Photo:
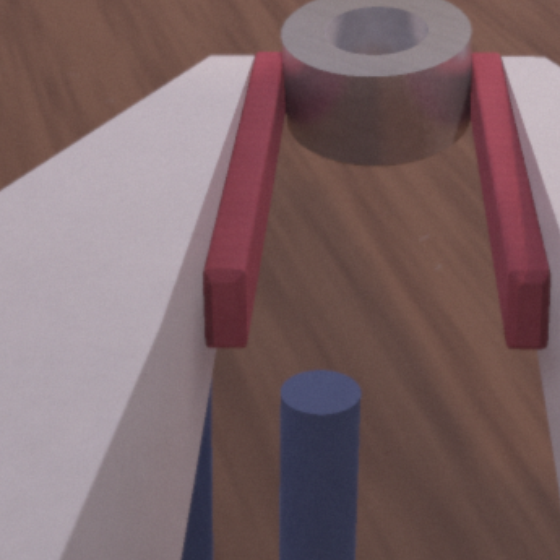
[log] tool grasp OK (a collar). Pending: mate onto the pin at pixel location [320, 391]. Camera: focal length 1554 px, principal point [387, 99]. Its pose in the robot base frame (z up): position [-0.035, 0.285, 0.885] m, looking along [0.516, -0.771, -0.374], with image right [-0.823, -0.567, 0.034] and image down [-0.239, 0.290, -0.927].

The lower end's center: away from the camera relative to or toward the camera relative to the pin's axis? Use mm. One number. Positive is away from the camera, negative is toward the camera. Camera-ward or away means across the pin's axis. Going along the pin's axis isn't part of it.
-7.7
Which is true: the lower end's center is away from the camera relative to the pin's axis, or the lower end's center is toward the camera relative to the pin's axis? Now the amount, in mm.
toward, 7.7 mm
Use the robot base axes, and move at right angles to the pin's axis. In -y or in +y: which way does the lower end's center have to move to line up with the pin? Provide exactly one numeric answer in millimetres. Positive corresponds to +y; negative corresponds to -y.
-4.0
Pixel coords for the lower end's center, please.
[378, 119]
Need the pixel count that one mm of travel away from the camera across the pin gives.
6.4
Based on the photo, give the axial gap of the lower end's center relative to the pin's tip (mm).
28.7 mm
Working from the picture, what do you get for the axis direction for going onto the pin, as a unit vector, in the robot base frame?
[0.00, 0.00, -1.00]
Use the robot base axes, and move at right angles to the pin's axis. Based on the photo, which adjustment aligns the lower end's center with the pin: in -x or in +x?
+x
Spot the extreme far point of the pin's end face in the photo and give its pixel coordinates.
[321, 370]
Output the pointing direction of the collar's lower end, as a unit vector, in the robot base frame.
[0.03, -0.15, -0.99]
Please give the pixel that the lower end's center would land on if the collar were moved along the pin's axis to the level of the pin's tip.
[367, 445]
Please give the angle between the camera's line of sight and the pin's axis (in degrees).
57 degrees
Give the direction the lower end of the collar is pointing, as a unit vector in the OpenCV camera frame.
[0.02, 0.87, 0.50]
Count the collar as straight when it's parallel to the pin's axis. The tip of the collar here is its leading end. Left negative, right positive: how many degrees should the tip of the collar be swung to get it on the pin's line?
-3°
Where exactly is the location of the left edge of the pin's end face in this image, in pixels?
[280, 390]
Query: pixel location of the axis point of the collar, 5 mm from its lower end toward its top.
[377, 59]
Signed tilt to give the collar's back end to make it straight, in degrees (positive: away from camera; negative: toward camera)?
+8°
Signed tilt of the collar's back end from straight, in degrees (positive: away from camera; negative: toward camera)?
-8°
